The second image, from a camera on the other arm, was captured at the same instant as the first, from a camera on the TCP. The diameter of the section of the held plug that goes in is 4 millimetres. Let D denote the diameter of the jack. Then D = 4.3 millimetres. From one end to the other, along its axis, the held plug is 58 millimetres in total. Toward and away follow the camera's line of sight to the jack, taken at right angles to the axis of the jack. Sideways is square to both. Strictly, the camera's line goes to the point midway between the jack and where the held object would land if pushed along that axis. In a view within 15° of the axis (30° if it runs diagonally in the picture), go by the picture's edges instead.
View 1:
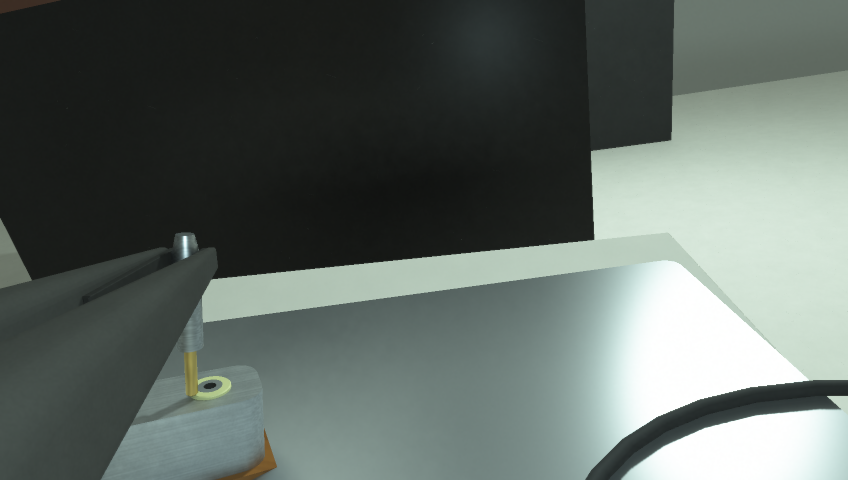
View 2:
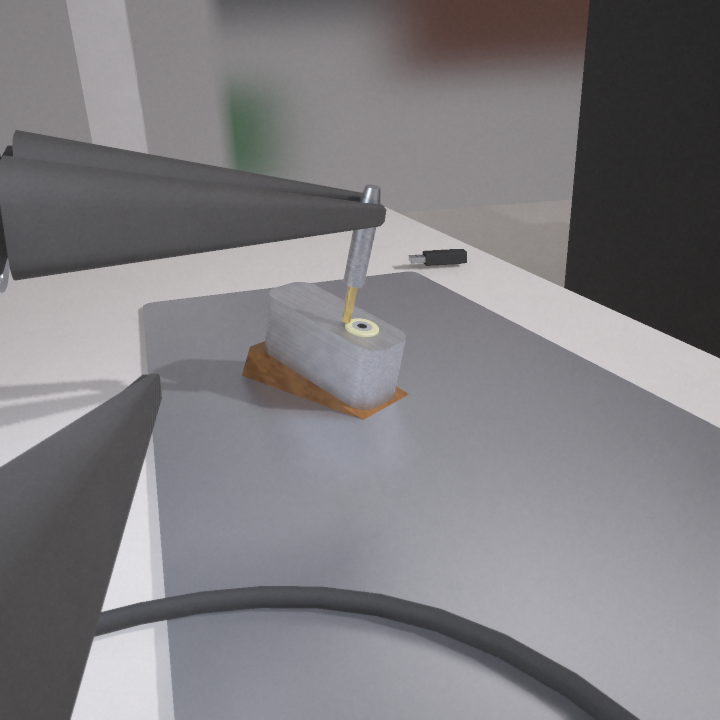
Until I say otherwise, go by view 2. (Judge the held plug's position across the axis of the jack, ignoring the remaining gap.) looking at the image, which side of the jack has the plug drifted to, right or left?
left
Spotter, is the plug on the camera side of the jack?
No
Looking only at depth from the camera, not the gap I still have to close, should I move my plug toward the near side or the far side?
Toward the near side.
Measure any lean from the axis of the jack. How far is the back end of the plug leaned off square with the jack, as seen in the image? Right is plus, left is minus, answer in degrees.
2.6°
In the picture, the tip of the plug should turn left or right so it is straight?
right
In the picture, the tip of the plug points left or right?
left
